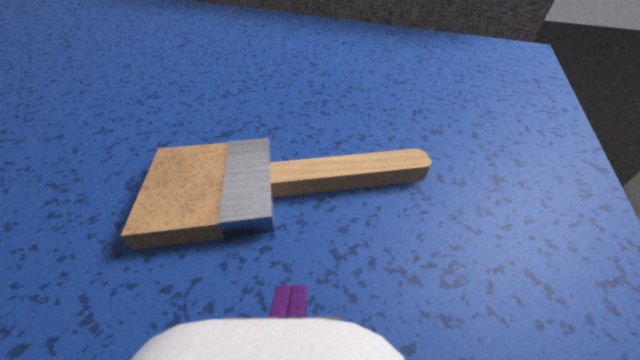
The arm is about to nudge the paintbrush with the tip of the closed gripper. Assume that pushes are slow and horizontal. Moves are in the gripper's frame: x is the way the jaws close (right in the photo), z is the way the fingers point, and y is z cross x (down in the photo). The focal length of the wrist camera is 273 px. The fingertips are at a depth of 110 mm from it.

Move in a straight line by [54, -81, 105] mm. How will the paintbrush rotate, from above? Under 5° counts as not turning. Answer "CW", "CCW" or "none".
CCW

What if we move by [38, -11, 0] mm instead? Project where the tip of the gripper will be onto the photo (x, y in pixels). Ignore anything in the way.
[385, 279]

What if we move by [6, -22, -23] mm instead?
[304, 282]
